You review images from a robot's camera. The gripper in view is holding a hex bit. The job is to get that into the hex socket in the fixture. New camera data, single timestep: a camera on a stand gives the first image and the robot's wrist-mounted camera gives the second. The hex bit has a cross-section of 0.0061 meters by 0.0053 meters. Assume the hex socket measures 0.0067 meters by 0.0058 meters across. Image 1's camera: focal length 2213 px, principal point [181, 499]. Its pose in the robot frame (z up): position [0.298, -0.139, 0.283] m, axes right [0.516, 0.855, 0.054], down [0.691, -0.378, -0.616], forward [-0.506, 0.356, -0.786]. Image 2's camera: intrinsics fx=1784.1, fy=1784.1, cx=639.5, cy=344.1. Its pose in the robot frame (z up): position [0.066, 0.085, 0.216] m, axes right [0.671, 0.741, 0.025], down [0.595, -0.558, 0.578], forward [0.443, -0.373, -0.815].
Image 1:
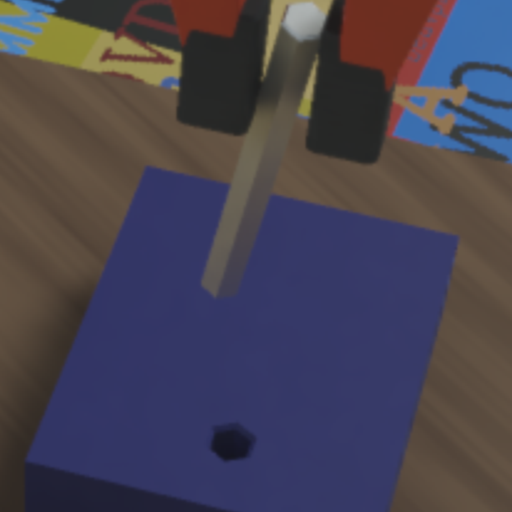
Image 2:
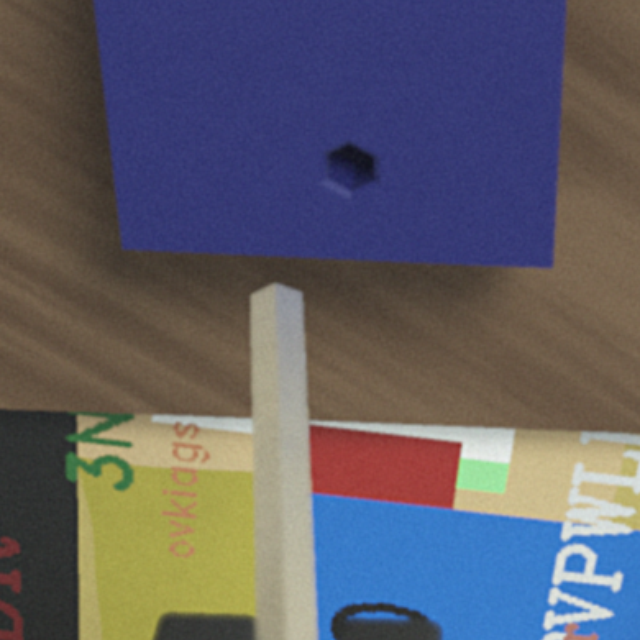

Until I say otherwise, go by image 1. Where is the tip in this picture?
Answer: [221, 282]

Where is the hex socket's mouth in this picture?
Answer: [230, 442]

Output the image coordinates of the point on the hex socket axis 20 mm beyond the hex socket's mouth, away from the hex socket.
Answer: [240, 354]

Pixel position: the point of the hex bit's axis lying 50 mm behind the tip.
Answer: [289, 70]

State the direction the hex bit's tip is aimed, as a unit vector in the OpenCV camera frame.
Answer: [-0.15, 0.43, 0.89]

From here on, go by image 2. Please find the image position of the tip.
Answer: [277, 301]

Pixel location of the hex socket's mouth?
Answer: [349, 170]

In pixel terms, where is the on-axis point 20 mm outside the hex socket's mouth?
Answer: [330, 259]

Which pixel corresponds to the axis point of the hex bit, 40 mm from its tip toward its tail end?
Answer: [286, 608]

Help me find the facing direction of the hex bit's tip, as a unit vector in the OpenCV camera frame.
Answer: [-0.16, -0.72, 0.68]

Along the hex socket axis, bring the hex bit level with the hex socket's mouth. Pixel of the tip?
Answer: [313, 154]

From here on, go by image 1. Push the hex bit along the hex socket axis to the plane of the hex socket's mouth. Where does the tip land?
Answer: [206, 426]

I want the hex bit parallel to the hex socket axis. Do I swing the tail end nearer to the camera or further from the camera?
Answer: Further

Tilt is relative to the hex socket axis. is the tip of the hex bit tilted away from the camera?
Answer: yes

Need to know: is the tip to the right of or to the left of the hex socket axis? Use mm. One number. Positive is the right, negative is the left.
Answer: -4

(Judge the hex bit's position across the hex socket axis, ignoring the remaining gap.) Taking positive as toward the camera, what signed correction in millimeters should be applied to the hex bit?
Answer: +3 mm

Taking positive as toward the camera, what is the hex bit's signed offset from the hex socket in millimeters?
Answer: -3 mm

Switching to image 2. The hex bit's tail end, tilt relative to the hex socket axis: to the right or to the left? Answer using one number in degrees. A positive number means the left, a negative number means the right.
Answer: -11

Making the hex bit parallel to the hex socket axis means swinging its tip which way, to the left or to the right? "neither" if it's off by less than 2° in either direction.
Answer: Right

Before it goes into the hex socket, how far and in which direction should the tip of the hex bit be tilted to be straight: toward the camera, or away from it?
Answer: 8° away from the camera

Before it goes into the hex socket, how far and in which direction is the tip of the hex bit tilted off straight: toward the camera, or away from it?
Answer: 8° toward the camera
